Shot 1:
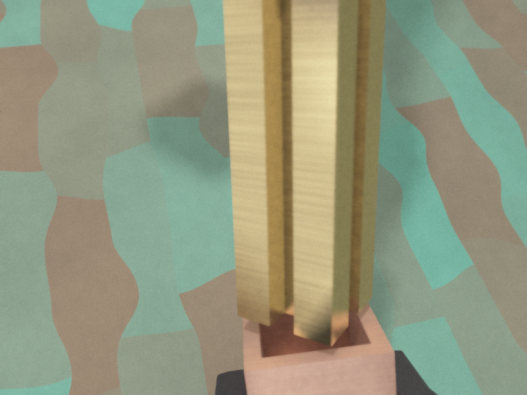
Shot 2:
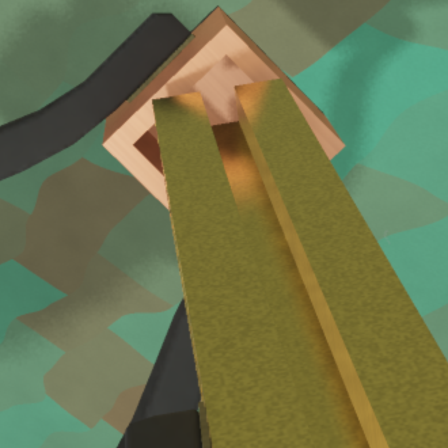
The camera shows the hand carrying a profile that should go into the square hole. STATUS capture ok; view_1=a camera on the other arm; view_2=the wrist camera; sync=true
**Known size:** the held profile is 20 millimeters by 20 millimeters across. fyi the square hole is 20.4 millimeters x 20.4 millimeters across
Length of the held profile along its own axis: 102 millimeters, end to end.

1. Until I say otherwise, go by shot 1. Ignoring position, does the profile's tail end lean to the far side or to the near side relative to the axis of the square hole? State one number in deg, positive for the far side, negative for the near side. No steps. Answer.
-1

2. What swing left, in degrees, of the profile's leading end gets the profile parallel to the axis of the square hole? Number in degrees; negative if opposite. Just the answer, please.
-5

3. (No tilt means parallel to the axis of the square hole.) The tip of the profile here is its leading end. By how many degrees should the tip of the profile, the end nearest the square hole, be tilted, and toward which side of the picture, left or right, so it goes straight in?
5° to the right

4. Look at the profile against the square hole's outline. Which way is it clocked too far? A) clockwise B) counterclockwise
A

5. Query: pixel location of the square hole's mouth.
(308, 321)

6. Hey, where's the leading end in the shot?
(306, 306)

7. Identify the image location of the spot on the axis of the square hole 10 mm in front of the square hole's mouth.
(304, 277)

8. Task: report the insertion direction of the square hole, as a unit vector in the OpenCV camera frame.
[0.11, 0.95, 0.28]

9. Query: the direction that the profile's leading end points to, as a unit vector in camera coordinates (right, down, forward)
[0.03, 0.95, 0.30]

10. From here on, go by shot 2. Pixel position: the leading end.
(225, 150)

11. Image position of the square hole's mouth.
(224, 145)

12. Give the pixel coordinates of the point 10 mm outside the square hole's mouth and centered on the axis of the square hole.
(228, 162)

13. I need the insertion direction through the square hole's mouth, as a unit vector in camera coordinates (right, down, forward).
[-0.05, -0.13, 0.99]

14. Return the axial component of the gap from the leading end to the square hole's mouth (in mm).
3.6 mm

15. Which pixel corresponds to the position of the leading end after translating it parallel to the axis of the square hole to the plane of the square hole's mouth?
(224, 145)

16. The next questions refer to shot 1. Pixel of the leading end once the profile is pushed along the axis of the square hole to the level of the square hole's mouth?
(308, 321)
